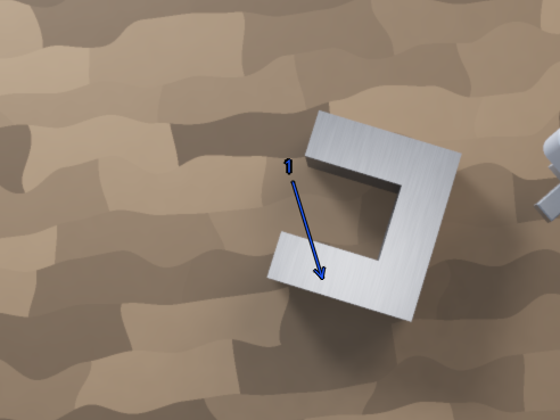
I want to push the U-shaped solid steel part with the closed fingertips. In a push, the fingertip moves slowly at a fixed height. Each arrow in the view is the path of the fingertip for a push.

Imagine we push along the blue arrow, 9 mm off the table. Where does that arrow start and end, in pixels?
From (292, 182) to (322, 277)

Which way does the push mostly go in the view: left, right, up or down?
down

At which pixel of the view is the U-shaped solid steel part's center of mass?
(373, 221)

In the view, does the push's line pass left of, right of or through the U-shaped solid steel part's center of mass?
Left of it

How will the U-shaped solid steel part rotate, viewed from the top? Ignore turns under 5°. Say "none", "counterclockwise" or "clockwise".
counterclockwise
